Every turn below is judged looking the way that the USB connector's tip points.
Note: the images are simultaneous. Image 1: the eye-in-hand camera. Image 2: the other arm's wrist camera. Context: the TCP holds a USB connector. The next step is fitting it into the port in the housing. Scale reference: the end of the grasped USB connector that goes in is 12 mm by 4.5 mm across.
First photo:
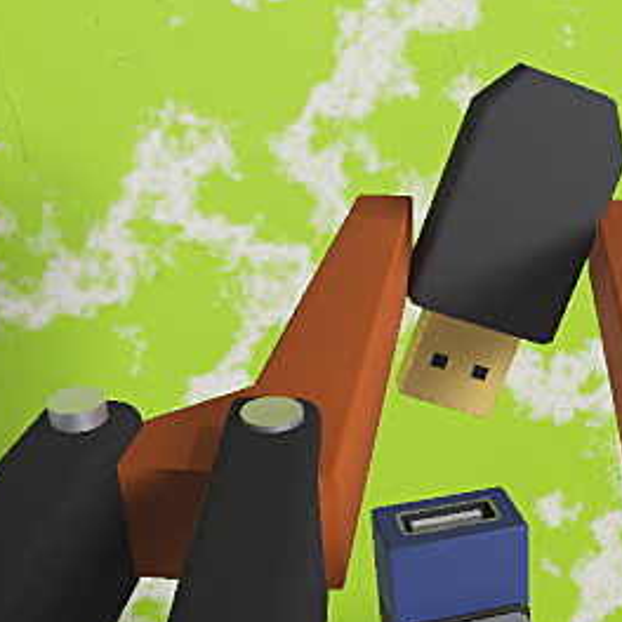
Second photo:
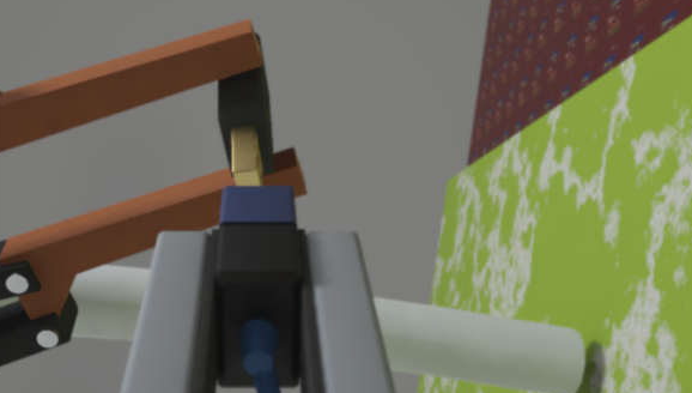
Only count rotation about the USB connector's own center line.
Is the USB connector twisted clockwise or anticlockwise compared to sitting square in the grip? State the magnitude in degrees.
anticlockwise, 11°
